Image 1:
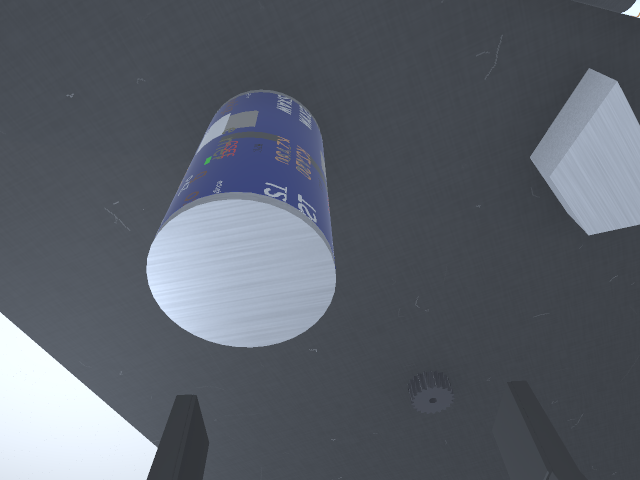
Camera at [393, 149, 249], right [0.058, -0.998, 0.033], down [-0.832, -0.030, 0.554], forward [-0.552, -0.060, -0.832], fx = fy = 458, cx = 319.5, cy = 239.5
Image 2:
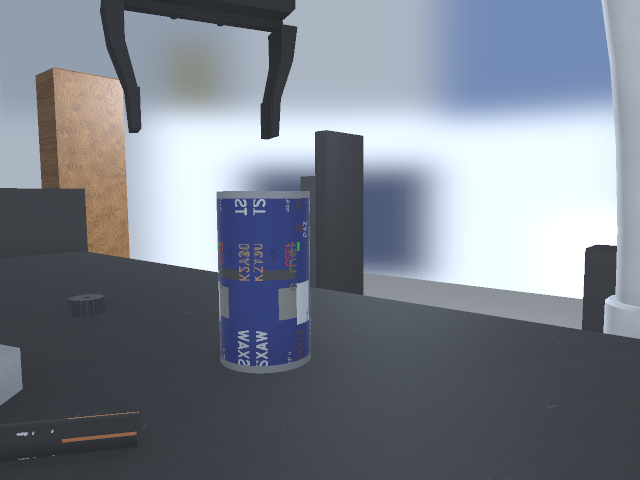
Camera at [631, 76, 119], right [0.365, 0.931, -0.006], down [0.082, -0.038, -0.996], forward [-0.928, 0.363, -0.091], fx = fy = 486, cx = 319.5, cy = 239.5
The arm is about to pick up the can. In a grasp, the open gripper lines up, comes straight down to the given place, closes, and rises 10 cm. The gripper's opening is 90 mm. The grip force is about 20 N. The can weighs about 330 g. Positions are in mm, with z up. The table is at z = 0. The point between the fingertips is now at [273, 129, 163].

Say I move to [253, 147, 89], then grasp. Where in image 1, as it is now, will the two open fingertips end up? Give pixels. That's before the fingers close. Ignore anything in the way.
[195, 304] and [391, 297]

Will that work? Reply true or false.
false

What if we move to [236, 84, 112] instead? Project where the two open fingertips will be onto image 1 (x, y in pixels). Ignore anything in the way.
[334, 370] and [534, 362]

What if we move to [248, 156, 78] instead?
[182, 295] and [368, 288]

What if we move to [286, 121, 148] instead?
[232, 351] and [516, 340]

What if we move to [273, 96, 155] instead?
[311, 400] and [589, 388]

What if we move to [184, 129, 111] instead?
[236, 437] and [414, 429]

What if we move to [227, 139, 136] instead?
[198, 431] and [419, 422]

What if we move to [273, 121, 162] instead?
[231, 418] and [524, 405]
